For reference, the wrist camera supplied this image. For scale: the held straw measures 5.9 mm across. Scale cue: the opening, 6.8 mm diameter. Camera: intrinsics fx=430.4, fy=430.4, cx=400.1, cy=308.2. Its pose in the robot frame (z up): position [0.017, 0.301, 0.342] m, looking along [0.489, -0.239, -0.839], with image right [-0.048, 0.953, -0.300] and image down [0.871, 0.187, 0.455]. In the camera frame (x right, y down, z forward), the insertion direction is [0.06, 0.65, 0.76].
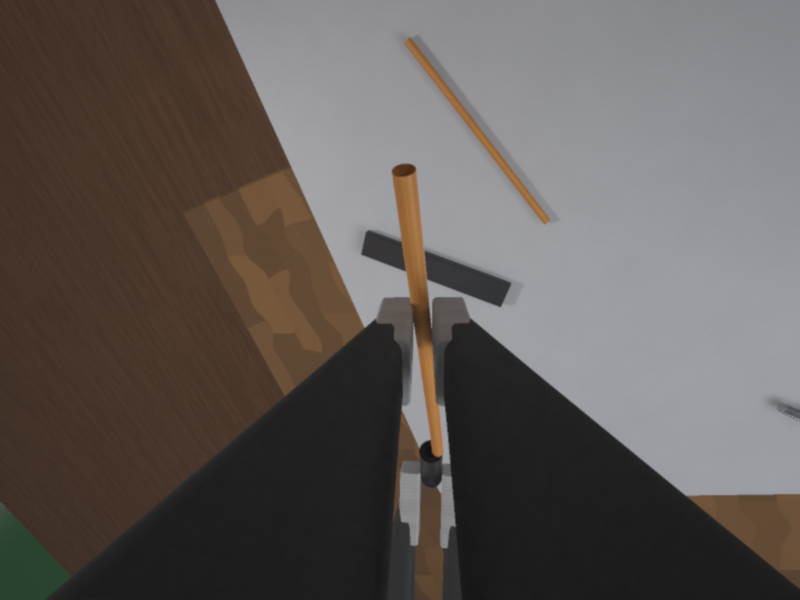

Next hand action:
Tilt the held straw's back end 3 deg right, pivoting on its tip. Shift the held straw 3.7 mm left and 1.6 mm away from the camera. Then push it straight in.
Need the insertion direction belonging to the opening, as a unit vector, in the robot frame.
[0.93, 0.00, -0.36]
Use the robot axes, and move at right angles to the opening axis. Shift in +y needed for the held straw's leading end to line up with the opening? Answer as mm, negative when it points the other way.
-4.0
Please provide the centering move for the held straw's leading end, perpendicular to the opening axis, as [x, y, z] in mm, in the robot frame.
[-0.2, -4.0, -0.5]
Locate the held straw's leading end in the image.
(438, 451)
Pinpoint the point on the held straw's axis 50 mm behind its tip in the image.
(432, 404)
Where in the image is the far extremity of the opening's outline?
(431, 445)
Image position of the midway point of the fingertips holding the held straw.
(422, 322)
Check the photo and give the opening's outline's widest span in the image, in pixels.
13 px
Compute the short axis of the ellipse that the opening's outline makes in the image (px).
12 px
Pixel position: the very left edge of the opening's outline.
(424, 451)
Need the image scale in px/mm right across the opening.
1.9
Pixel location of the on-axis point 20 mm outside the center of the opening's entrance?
(430, 435)
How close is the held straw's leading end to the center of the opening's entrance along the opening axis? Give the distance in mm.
4.5 mm
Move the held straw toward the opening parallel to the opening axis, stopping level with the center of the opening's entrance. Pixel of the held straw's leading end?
(438, 454)
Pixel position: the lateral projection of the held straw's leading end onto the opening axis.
(430, 447)
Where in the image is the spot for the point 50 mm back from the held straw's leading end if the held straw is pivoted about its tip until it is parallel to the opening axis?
(438, 405)
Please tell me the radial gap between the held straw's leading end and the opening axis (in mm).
4.0 mm
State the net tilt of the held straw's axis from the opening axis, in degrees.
3 deg
